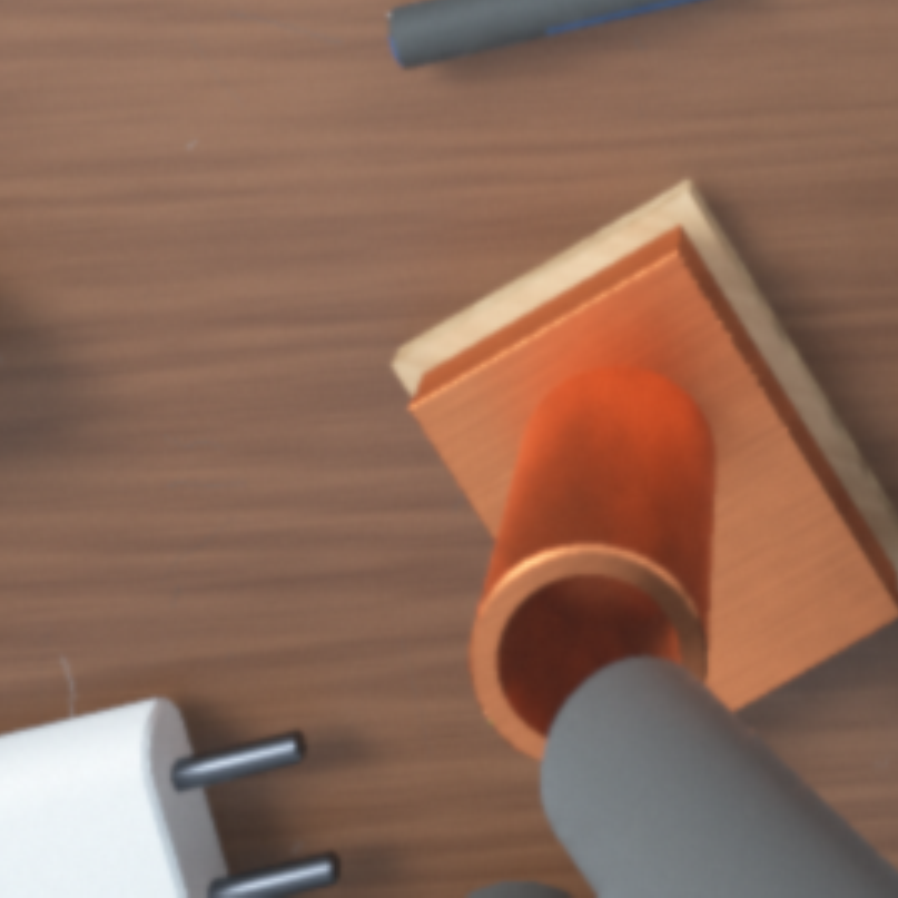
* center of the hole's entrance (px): (588, 661)
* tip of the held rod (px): (632, 760)
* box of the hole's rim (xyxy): [496, 574, 679, 747]
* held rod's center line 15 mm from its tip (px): (684, 820)
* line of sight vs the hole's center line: 34 degrees
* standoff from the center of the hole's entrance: 10.6 mm
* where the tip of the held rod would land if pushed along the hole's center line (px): (639, 695)
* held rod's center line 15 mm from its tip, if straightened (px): (622, 864)

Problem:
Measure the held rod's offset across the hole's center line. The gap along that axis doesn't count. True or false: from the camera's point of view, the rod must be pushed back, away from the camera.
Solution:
False

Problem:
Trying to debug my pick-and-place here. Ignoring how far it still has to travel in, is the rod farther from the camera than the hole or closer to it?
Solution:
Farther

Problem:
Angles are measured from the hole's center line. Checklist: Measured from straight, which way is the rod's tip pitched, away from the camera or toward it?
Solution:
The tip is pitched 17° away from the camera.

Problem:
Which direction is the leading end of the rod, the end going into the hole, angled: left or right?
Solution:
left

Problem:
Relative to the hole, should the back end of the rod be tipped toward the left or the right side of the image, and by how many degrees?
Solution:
Toward the left side, 22 degrees
